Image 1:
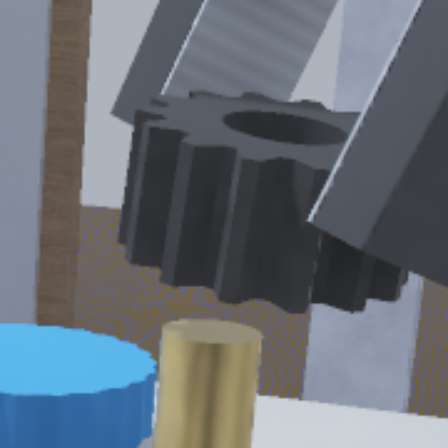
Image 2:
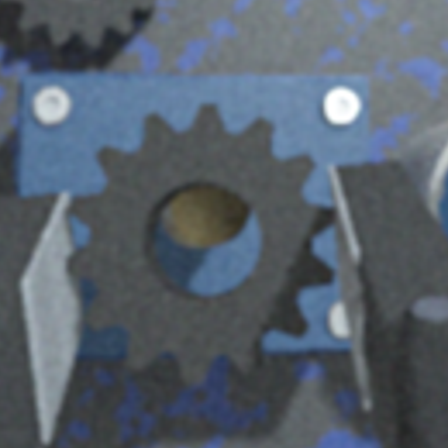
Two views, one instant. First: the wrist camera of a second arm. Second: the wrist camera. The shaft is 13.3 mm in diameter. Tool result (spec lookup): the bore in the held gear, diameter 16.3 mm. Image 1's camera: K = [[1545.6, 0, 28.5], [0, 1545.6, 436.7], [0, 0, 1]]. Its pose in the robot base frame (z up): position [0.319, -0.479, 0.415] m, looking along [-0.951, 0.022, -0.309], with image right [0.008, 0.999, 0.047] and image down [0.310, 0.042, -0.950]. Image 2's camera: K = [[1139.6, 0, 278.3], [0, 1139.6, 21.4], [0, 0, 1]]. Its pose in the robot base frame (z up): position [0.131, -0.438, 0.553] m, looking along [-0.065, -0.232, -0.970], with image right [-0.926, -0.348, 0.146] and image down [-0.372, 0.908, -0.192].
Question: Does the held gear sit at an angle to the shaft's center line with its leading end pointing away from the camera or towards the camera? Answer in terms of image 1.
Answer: away

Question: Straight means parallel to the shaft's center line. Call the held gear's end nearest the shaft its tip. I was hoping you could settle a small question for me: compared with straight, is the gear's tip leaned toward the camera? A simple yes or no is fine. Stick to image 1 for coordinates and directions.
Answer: No

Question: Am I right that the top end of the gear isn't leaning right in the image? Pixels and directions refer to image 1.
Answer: No

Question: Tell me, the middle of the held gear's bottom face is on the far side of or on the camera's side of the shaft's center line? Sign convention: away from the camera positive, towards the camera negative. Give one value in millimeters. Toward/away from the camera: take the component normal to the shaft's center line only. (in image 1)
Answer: 2
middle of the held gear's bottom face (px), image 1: (260, 261)
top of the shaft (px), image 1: (211, 331)
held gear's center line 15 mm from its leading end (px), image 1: (280, 150)
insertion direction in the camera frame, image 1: [-0.05, 0.95, 0.31]
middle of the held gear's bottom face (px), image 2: (208, 240)
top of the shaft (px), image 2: (211, 205)
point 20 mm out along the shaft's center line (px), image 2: (223, 200)
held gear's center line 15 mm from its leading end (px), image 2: (202, 240)
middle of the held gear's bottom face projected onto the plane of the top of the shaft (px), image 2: (203, 240)
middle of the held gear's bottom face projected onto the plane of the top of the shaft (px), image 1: (254, 331)

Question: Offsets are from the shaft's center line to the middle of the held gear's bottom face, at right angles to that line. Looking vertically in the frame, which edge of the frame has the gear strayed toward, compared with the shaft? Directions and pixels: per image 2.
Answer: The bottom edge
